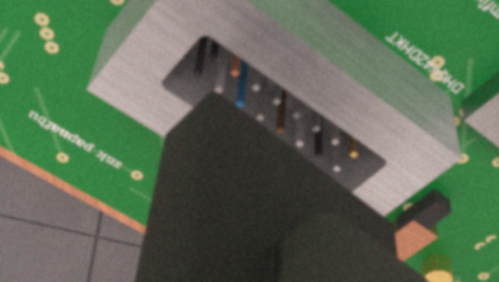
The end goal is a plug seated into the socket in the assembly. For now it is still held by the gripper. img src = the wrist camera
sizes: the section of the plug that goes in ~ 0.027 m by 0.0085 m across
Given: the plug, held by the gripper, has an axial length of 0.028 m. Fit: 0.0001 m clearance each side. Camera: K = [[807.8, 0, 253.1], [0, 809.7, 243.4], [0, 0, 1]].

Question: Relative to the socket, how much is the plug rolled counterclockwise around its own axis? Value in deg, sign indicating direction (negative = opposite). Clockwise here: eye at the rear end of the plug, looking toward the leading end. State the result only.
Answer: -3
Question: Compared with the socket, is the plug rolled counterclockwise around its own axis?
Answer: No
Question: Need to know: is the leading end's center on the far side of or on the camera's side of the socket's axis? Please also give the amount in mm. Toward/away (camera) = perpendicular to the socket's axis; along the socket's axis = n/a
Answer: 1.0 mm to the far side
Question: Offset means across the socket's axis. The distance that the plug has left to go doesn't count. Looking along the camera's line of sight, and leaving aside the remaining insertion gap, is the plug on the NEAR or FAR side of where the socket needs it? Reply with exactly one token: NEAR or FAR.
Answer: FAR
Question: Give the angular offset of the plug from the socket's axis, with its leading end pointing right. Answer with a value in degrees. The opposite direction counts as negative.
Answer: 0
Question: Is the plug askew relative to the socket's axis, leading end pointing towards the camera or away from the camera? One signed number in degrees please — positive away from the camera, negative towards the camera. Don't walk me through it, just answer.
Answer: +1
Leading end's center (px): (284,182)
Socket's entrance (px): (278,124)
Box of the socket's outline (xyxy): [158, 32, 390, 202]
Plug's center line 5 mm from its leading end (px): (283,214)
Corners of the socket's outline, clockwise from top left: (203,32), (390,162), (339,202), (158,84)
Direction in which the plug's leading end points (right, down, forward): [0.06, -0.71, 0.70]
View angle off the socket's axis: 39 degrees
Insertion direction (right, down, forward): [0.06, -0.73, 0.68]
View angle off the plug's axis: 41 degrees
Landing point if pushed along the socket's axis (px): (287,132)
